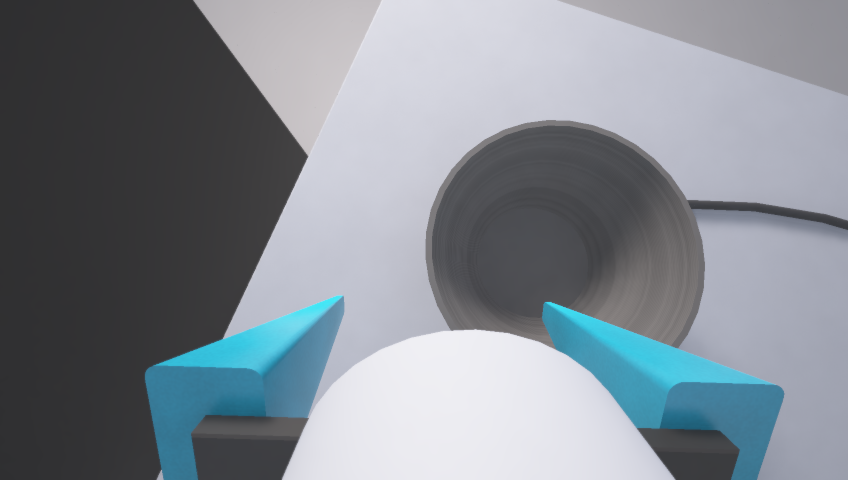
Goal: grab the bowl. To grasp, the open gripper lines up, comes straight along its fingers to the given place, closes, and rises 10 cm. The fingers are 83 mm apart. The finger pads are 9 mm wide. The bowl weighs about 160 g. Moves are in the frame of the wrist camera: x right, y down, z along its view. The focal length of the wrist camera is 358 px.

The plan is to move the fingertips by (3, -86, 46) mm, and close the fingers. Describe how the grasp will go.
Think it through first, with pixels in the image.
Open fingertips: (369, 131) and (521, 136)
Their height above the table: 69 mm
Way in: clear.
Between the pads: nothing. They close 9 mm short of it.
Answer: The fingers miss it, and close on air.
